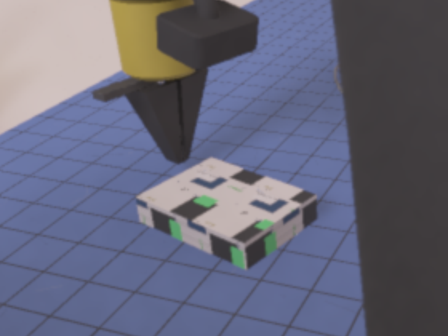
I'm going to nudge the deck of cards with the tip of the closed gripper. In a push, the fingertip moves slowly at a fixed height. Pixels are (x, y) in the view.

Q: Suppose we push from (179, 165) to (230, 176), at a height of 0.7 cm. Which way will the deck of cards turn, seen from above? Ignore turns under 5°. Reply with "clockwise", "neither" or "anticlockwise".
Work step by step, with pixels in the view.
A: In the view, it goes mostly right.
The center of mass is at (227, 208).
The push's line passes above the center of mass.
Pushing right, above the center of mass, turns it clockwise.
Answer: clockwise
